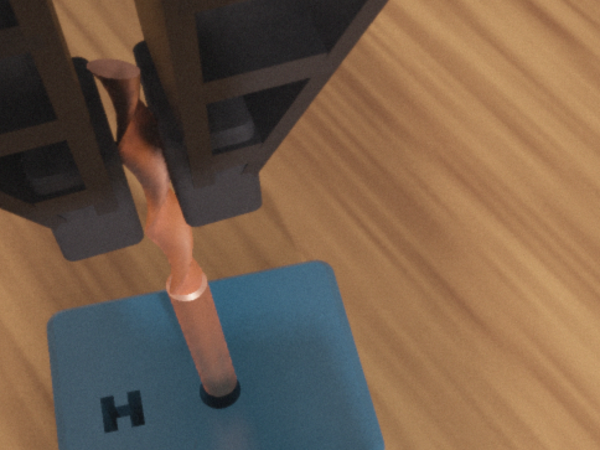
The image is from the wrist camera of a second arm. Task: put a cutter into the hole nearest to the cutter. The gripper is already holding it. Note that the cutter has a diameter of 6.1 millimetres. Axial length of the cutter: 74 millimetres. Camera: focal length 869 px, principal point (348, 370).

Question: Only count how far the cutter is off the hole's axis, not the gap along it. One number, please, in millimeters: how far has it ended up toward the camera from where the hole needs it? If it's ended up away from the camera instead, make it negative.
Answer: +0.7 mm
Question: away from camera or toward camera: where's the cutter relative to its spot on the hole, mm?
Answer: toward camera, 0.7 mm
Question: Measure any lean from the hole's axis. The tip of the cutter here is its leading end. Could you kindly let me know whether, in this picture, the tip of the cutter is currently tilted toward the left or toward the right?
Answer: The tip is tilted toward the right.
